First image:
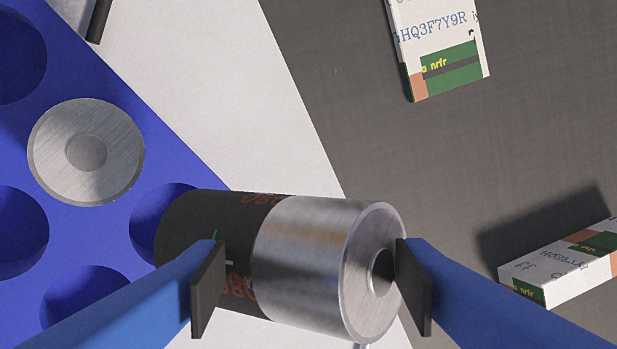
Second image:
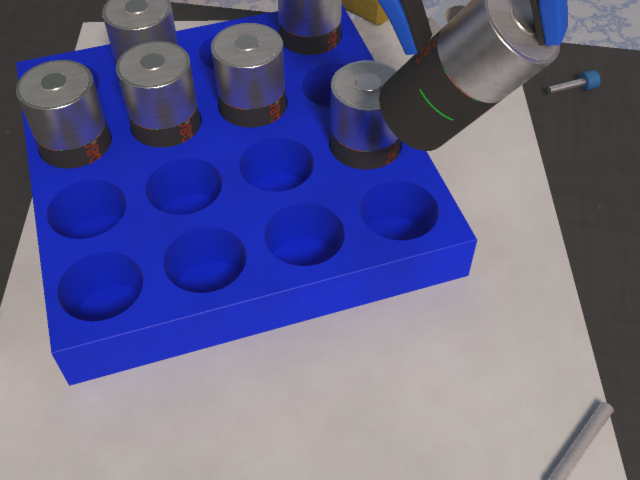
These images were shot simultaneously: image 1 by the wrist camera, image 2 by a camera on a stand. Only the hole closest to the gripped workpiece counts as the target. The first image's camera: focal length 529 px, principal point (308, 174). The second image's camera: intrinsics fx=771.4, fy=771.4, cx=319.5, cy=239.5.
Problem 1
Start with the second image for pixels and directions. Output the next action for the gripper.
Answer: Swing the gripped workpiece's rear end 31° to the left and 8° away from the viewer, pivoting on its tip. Move the gripped workpiece 1.4 mm to the left and 4.9 mm toward the viewer. Then guide it straight in.
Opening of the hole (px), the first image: (175, 226)
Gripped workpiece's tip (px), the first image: (198, 243)
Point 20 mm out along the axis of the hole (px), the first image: (182, 237)
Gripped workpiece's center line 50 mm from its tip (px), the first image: (338, 265)
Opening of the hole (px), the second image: (399, 209)
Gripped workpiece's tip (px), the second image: (413, 113)
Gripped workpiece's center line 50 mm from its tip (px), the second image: (500, 39)
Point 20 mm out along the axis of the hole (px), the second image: (402, 178)
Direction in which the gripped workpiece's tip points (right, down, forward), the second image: [-0.49, 0.37, 0.79]
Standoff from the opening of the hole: 52.0 mm
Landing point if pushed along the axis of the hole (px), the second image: (403, 201)
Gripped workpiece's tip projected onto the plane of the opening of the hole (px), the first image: (174, 213)
